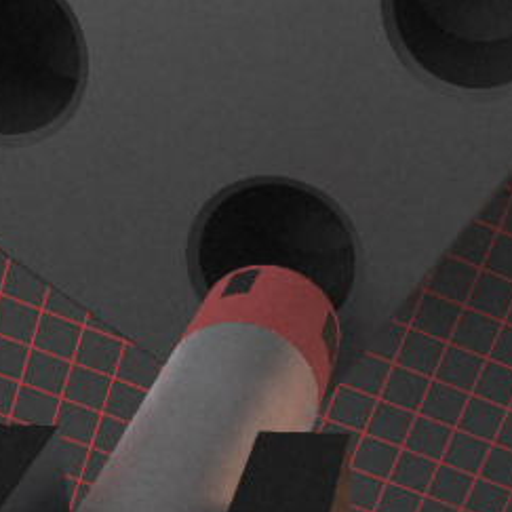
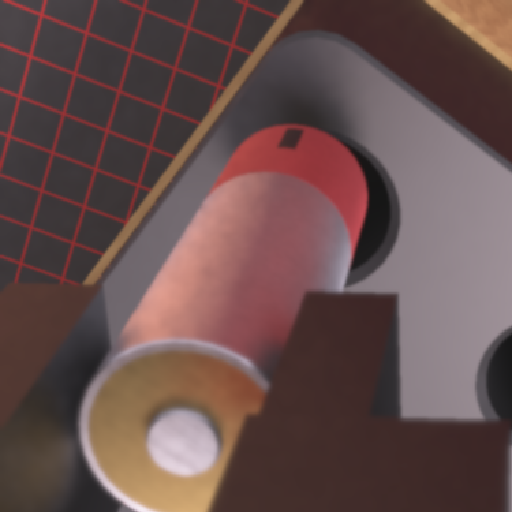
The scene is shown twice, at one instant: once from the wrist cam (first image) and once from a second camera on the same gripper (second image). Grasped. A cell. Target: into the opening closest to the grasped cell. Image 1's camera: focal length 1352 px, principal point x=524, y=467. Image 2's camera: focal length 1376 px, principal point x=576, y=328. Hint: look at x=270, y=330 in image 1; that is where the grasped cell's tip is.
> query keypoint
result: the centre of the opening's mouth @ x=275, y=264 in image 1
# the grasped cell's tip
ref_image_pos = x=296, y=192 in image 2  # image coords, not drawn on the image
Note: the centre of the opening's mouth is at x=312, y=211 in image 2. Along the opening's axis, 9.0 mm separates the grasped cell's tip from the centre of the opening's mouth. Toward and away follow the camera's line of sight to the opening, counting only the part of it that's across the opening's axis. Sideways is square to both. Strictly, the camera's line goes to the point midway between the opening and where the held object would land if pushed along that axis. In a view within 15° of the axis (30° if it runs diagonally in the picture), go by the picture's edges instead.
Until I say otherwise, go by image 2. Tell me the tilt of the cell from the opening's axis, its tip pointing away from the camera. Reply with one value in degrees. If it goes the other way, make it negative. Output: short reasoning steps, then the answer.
Tip at x=296, y=192
50 mm back along its center line: x=220, y=361
If it were straight, that would be at x=208, y=377
The difference has a component of 18.9 px towards the camera
At about 9.0 px/mm, that's 18.9 / 9.0 = 2.1 mm
Its tail end leans asin(2.1 / 50) = 2° that way, so its tip points away from the camera
=> 2
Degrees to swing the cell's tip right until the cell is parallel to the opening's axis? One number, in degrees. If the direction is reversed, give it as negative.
0
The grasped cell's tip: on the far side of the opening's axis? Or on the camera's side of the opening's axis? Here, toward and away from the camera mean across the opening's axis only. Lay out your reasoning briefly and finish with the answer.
Image 2: tip at x=296, y=192, opening at x=312, y=211
Image 1: tip at x=270, y=330, opening at x=275, y=264
Let g be the gap along the axis, d the offset away from image 2's camera, and s the offset to the right in image 2
s ≈ -2.9 mm
In image 2 it looks -1.4 mm out along the axis: 0.4 g + 0.92 d + 0.02 s = -1.4
In image 1 it looks 8.1 mm out along the axis: 0.34 g - 0.94 d + 0.03 s = 8.1
Solving: g = 9.1 mm, d = -5.4 mm
=> Camera's side
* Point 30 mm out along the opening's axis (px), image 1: x=236, y=344
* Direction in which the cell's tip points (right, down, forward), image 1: [0.01, -0.47, 0.88]
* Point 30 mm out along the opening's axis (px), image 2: x=271, y=305
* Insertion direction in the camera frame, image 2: [-0.01, -0.44, 0.90]
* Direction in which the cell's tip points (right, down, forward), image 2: [-0.04, -0.41, 0.91]
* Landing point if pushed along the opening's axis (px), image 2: x=307, y=169
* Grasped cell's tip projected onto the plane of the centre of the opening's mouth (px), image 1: x=280, y=307
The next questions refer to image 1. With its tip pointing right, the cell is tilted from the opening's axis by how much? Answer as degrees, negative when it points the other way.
0
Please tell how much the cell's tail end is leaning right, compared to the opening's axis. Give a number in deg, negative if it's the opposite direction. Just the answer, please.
0
